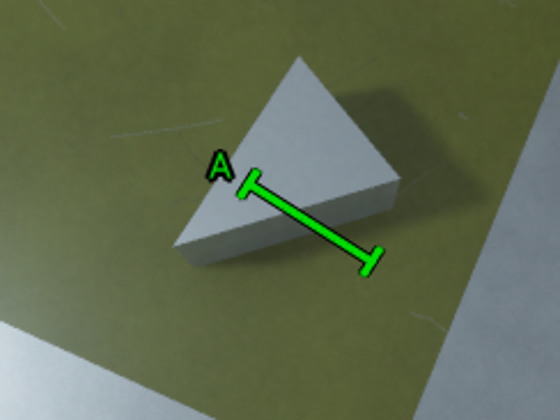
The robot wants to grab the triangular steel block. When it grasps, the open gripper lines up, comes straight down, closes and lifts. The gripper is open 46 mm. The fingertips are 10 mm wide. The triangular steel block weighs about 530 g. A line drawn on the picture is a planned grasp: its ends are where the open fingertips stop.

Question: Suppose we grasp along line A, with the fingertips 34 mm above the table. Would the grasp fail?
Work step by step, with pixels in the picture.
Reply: Open fingertips: (248, 183) and (371, 261)
Way in: a finger hits the triangular steel block at (238, 191).
Answer: Yes
